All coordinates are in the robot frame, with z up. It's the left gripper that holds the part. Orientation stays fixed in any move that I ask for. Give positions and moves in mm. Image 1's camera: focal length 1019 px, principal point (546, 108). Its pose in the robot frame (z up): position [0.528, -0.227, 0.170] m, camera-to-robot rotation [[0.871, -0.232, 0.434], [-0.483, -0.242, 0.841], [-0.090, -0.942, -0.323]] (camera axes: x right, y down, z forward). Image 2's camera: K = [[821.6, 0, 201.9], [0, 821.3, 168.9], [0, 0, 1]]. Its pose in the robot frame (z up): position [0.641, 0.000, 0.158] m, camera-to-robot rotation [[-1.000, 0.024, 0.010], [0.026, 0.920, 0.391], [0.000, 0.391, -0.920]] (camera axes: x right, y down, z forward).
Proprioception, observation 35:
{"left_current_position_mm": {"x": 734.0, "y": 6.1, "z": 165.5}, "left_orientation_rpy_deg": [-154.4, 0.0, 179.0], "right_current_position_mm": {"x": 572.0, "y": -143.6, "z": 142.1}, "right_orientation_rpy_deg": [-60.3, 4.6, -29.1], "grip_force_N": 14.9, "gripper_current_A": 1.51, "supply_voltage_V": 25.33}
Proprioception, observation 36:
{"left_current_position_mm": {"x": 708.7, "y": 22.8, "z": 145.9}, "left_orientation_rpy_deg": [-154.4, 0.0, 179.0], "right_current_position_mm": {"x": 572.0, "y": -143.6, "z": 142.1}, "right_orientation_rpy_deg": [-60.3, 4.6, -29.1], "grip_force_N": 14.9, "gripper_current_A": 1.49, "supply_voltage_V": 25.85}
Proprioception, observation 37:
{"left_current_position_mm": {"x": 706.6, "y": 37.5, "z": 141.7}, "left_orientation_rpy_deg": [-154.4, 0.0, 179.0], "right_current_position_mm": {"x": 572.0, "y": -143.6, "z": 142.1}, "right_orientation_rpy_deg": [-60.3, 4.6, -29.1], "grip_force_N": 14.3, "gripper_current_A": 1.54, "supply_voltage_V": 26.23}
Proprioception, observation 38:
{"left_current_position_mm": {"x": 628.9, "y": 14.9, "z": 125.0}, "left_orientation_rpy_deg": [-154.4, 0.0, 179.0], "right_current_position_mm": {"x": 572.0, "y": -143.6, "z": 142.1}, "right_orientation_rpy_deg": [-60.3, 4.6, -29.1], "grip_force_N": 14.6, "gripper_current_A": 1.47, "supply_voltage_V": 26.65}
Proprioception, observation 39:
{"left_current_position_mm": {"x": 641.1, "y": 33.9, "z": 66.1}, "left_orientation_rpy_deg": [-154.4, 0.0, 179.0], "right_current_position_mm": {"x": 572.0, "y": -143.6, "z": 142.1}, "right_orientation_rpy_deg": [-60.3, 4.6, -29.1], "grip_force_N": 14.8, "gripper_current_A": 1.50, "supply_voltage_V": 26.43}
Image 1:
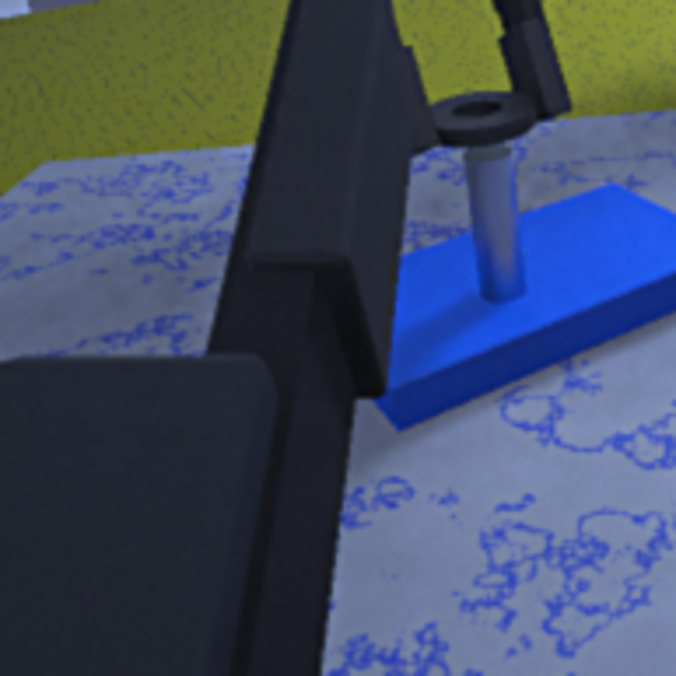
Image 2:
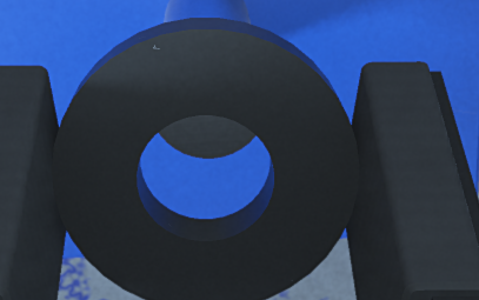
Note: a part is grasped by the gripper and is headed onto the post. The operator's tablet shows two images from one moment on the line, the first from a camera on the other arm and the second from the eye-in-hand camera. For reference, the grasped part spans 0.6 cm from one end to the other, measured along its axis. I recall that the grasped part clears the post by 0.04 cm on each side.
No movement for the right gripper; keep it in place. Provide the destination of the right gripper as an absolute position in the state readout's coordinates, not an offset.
{"x": 572.0, "y": -143.6, "z": 142.1}
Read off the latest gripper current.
1.50 A
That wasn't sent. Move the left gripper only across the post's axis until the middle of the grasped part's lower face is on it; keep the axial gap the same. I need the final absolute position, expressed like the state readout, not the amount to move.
{"x": 640.6, "y": 29.0, "z": 66.1}
